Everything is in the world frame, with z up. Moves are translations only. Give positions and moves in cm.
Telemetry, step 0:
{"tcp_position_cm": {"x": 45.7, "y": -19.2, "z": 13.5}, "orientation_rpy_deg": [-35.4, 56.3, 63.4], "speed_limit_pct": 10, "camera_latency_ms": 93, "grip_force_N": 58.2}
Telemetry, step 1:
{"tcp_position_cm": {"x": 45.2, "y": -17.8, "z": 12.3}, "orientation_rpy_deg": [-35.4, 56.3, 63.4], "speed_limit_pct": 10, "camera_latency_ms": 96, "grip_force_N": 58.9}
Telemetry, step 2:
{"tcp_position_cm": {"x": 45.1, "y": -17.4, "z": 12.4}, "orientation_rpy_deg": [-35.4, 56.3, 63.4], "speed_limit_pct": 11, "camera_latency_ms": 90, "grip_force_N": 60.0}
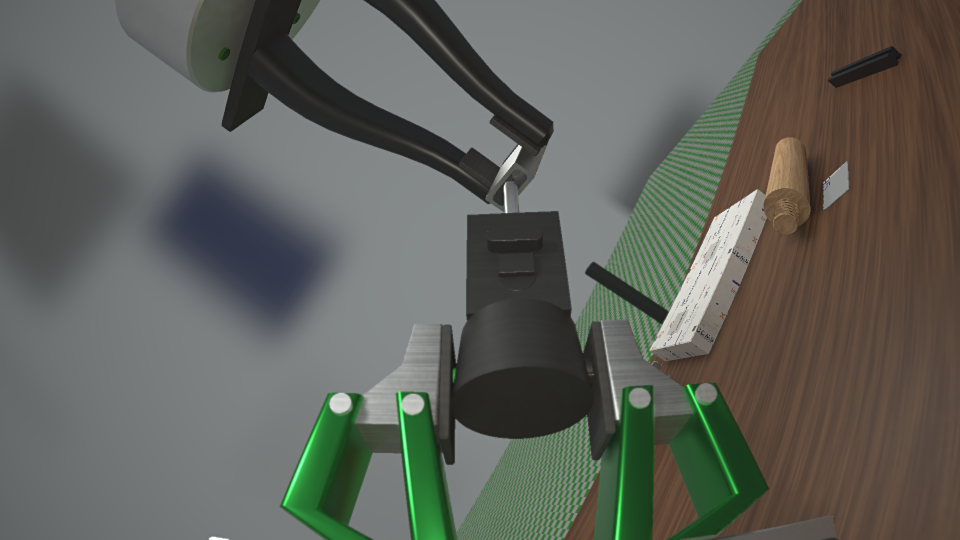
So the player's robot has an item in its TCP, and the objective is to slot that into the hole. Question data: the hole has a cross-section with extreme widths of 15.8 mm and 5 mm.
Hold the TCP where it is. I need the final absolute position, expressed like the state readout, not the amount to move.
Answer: {"x": 45.1, "y": -17.4, "z": 12.4}
